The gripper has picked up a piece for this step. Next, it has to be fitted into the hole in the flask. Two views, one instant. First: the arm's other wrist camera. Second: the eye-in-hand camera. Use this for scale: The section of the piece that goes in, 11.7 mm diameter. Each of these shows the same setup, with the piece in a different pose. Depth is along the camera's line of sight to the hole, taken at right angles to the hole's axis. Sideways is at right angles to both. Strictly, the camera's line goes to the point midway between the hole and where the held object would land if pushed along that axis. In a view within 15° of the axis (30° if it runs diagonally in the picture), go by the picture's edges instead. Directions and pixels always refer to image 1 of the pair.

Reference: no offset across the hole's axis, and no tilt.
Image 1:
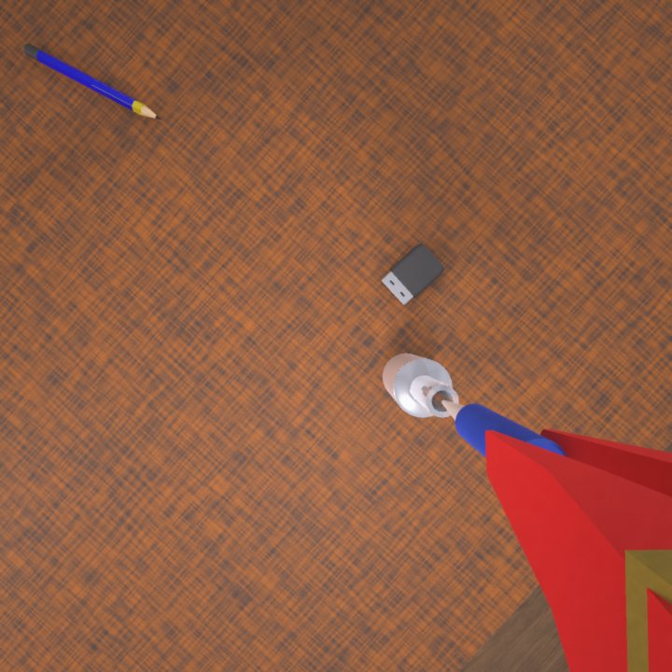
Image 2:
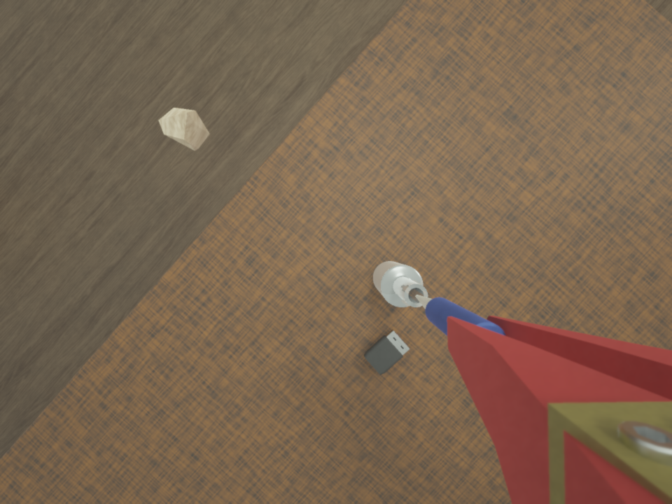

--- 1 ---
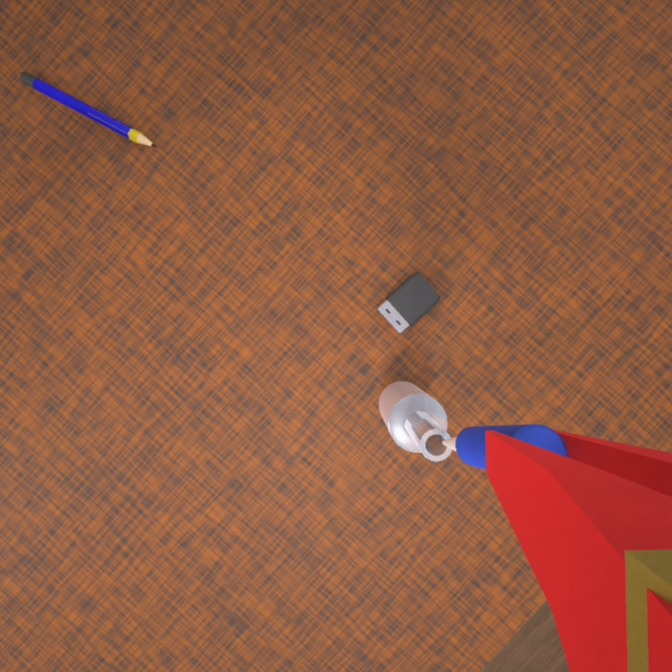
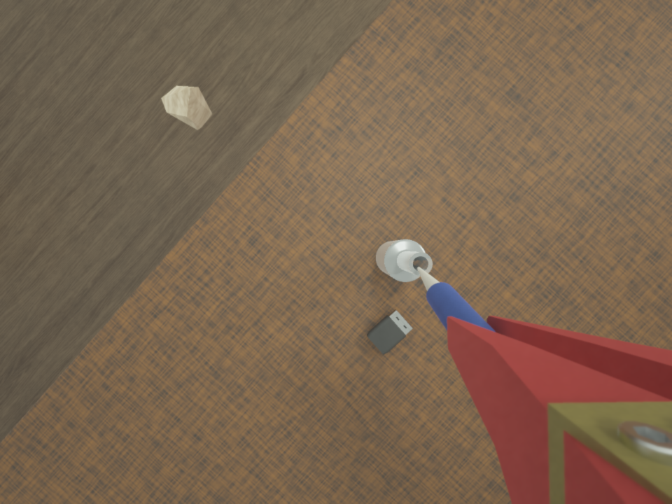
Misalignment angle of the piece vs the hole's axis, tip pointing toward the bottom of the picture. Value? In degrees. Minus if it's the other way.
15

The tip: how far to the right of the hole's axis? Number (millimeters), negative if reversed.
3.1

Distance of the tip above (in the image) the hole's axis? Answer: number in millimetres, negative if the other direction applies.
3.1
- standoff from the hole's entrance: 5.5 mm

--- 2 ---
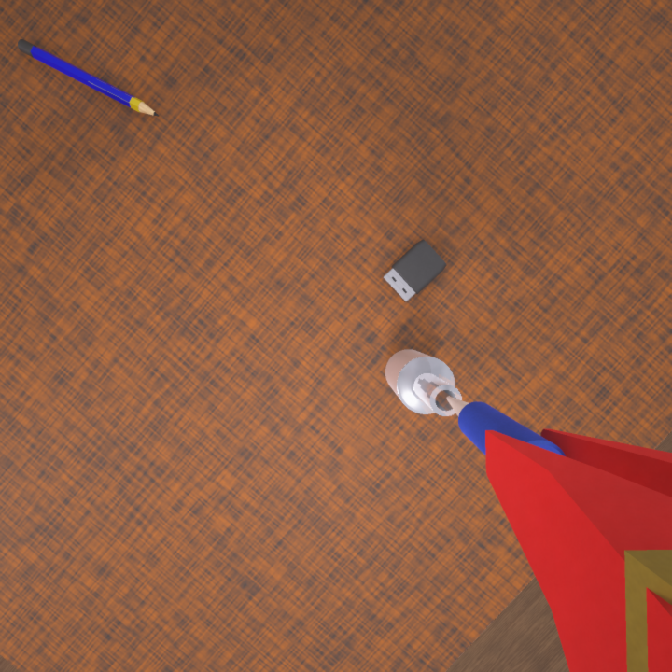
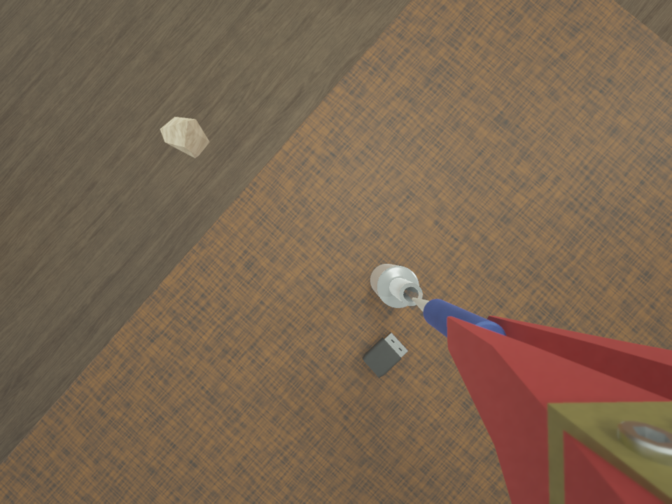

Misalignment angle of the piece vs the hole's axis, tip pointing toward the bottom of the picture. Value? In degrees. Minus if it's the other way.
0

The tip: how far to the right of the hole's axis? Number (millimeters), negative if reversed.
-0.3

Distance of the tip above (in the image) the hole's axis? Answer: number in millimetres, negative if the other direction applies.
2.7
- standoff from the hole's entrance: 6.6 mm

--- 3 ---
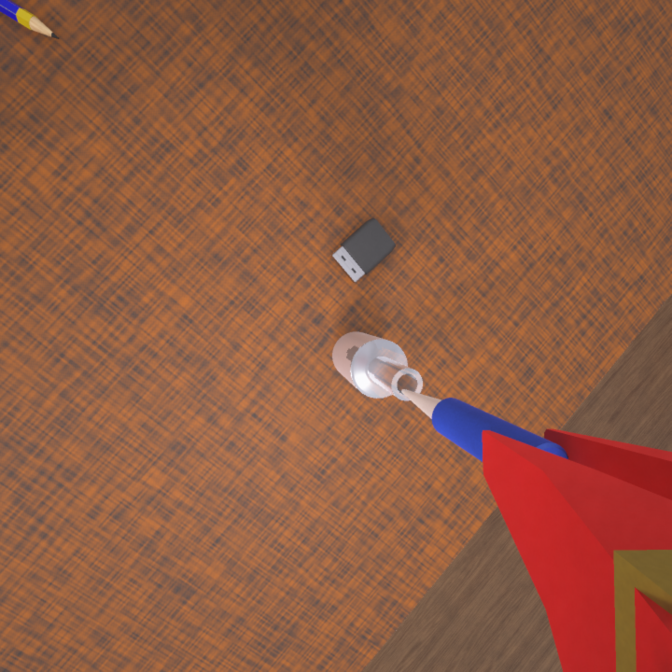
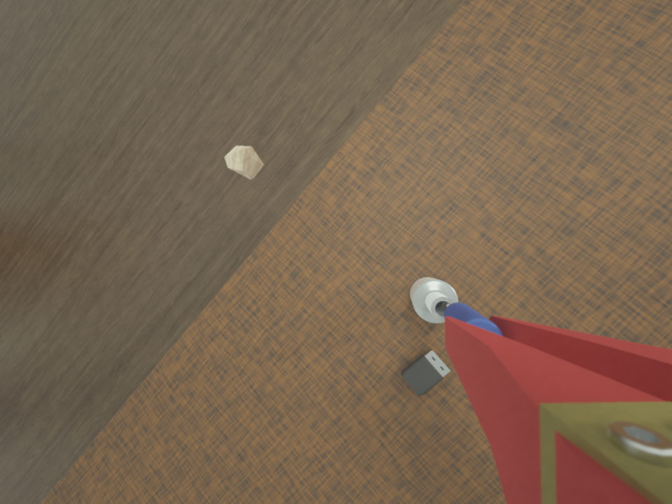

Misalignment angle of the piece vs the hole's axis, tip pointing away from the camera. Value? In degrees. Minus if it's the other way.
-2

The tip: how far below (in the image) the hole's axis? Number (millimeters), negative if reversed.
4.3

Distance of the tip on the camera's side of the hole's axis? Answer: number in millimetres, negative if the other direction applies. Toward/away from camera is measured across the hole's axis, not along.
1.2
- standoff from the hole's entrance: 2.6 mm

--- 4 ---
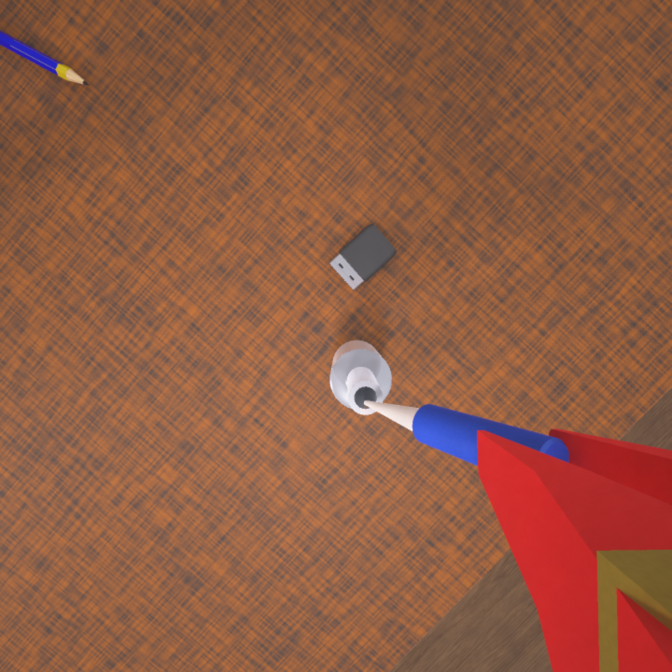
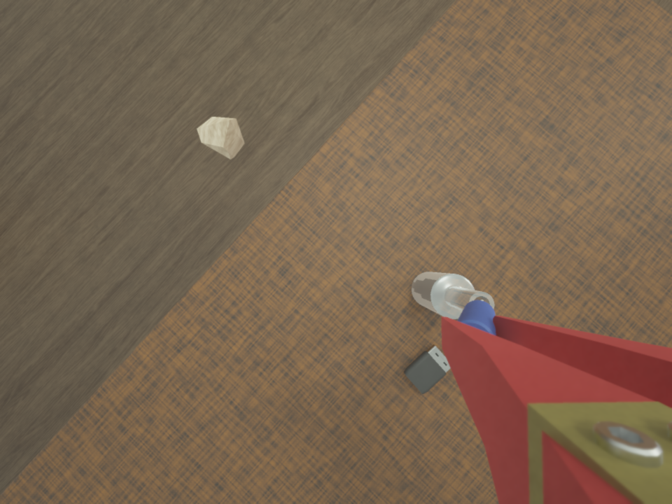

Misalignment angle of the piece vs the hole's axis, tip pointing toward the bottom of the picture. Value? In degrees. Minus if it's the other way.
2

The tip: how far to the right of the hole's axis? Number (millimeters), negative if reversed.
0.0

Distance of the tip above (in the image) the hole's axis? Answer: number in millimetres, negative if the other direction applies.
-2.5
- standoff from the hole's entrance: 0.7 mm
